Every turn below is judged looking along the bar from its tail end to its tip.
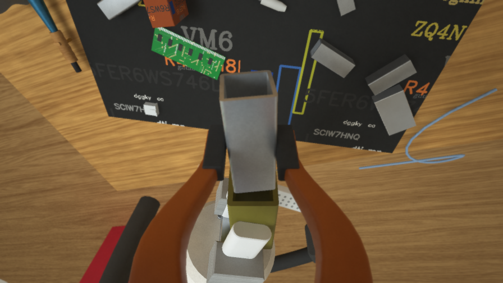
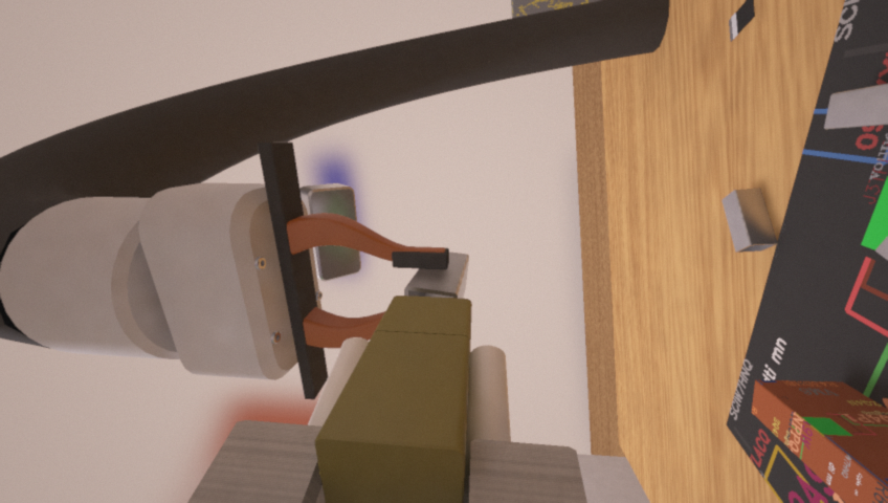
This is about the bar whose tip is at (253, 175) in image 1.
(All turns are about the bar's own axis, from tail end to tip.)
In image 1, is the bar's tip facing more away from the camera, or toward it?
Away
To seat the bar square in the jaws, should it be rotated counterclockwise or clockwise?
Clockwise
